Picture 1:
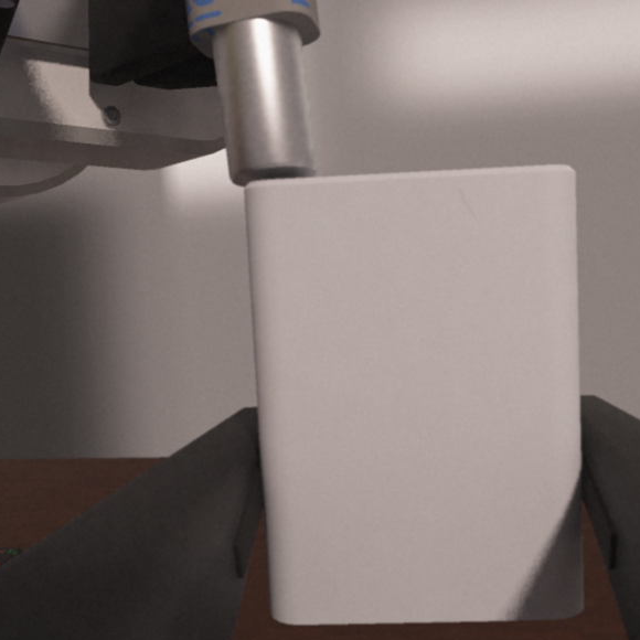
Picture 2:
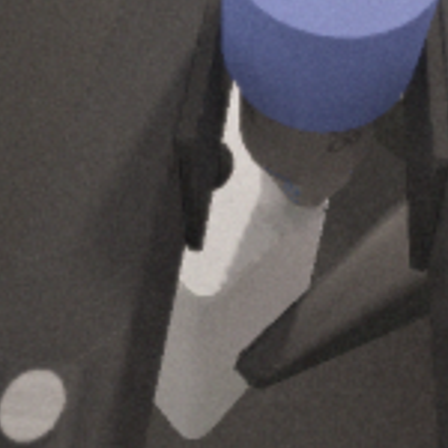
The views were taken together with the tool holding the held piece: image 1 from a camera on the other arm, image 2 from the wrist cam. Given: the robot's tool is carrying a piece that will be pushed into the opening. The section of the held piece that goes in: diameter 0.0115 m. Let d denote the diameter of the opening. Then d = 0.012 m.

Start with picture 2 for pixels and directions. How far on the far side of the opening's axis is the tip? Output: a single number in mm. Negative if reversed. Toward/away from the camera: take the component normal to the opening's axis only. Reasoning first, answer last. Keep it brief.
Picture 2: tip at (291, 200), opening at (200, 163)
Picture 1: tip at (274, 177), opening at (402, 182)
Let g be the gap along the axis, d the offset away from picture 2's camera, and s the offset to the right in picture 2
s ≈ 16.5 mm
In picture 2 it looks -5.8 mm out along the axis: 0.55 g + 0.83 d - 0.08 s = -5.8
In picture 1 it looks 1.5 mm out along the axis: 1.0 g + 0.05 d + 0.04 s = 1.5
Solving: g = 1.1 mm, d = -6.2 mm
Answer: -6.2

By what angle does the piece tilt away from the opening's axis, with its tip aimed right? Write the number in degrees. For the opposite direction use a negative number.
+1

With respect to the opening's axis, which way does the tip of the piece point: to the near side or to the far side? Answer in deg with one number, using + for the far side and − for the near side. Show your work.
If it were straight, the piece would be seen about 31° from end-on
It's seen about 22° from end-on
Its rear end leans 31 - 22 = 9° to the near side, so its tip points to the far side
Answer: +9

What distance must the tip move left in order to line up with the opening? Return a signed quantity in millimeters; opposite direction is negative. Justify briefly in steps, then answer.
Tip at (291, 200), opening at (200, 163)
Gap along the axis ≈ 1.1 mm
Pushed straight in, it lands at (291, 204)
Its miss has a component of 94.3 px right
Scale that way ≈ 5.7 px/mm
Offset = 94.3 / 5.7 = 16.5 mm
Answer: +16.5
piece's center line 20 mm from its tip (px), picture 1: (255, 27)
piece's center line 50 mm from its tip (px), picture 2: (319, 43)
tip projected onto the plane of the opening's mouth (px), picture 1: (274, 186)
